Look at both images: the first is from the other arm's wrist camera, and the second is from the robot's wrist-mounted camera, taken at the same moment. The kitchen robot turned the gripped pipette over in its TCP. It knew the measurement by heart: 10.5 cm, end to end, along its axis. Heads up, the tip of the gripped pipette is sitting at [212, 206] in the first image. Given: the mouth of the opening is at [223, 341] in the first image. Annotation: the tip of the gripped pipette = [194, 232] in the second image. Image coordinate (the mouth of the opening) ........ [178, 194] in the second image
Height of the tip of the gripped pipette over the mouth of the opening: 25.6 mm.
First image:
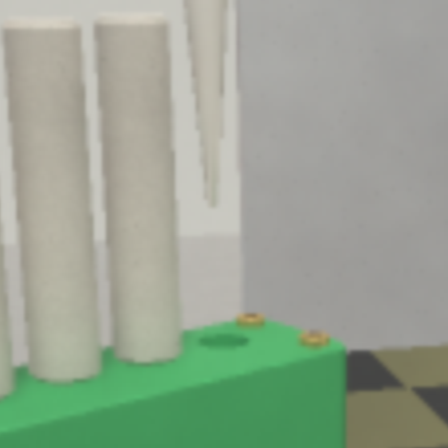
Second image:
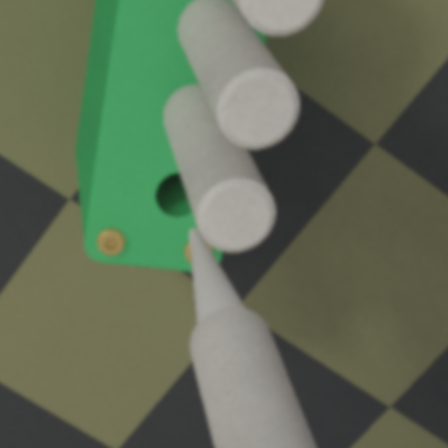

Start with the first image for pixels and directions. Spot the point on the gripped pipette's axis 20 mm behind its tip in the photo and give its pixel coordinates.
[208, 92]

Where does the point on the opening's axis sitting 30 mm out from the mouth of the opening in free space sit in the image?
[218, 180]

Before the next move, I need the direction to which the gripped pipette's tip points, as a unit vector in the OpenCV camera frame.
[0.00, 0.92, 0.38]

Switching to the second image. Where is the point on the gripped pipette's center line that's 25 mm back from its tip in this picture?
[211, 286]

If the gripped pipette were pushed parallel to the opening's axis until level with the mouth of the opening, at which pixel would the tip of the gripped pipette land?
[179, 187]

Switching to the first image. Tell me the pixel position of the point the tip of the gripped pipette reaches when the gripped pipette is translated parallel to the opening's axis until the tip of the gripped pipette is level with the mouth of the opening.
[217, 342]

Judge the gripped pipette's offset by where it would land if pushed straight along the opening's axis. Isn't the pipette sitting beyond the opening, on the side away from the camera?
No
